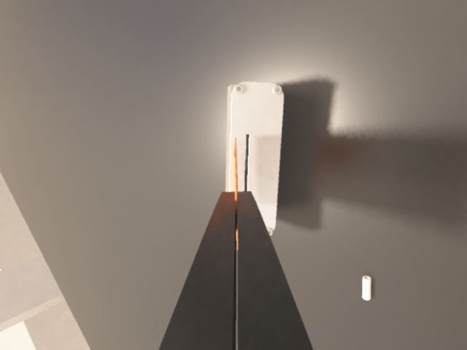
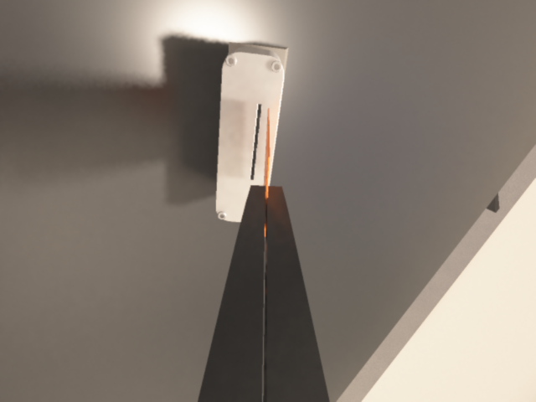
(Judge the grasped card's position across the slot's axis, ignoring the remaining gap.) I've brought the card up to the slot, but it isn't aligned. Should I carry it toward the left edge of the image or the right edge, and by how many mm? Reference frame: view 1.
The right edge, 8 mm
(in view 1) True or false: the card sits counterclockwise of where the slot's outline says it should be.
True.
